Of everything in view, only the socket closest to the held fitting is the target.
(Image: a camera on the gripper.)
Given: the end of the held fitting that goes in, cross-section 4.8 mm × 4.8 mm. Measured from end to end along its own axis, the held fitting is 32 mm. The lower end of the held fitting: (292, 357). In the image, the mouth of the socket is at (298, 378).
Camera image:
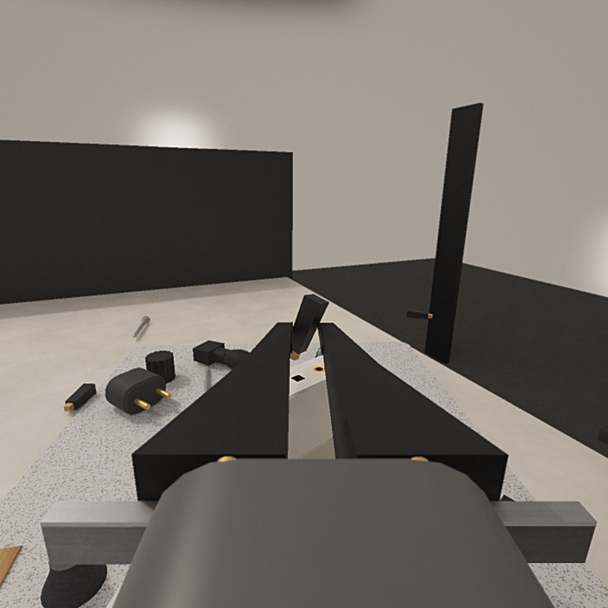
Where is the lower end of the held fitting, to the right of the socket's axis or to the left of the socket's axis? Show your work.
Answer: Leading end at (292, 357), socket at (298, 378)
Gap along the axis ≈ 13.4 mm
Pushed straight in, it lands at (292, 382)
Its miss has a component of 5.3 px to the left
Scale that way ≈ 1.97 px/mm
Offset = 5.3 / 1.97 = 2.7 mm
=> left
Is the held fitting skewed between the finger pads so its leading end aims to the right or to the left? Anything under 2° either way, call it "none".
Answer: left
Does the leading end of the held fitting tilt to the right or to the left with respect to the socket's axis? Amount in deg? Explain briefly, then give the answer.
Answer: Leading end at (292, 357)
30 mm back along its center line: (315, 303)
If it were straight, that would be at (292, 299)
The difference has a component of 22.4 px to the right
At about 2.13 px/mm, that's 22.4 / 2.13 = 10.5 mm
Its back end leans asin(10.5 / 30) = 20° that way, so its leading end points to the left
=> left, 20°
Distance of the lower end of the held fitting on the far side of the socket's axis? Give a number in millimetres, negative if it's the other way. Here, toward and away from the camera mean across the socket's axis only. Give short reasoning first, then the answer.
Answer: Leading end at (292, 357), socket at (298, 378)
Gap along the axis ≈ 13.4 mm
Pushed straight in, it lands at (292, 382)
Its miss has a component of 4.0 px nearer to the camera
Scale that way ≈ 0.96 px/mm
Offset = 4.0 / 0.96 = 4.2 mm
=> -4.2
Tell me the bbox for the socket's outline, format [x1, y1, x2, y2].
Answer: [290, 374, 305, 381]
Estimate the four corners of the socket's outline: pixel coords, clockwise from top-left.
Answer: (290, 377), (298, 374), (305, 378), (297, 381)
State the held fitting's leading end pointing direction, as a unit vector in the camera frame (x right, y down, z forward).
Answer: [-0.36, 0.90, 0.26]
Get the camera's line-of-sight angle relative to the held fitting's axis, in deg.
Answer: 67°
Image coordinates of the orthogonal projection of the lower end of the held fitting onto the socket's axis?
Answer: (298, 354)
